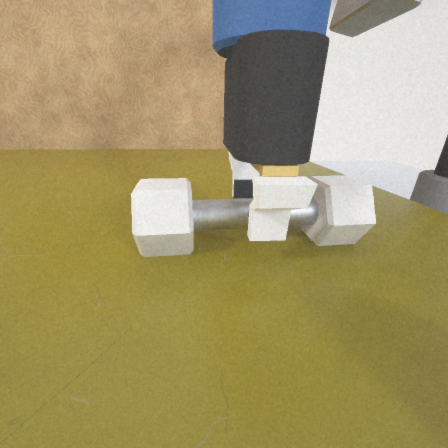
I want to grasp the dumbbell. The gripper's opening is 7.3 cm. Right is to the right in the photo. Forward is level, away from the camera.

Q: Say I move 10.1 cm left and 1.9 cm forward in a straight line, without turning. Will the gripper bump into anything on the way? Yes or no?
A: Yes
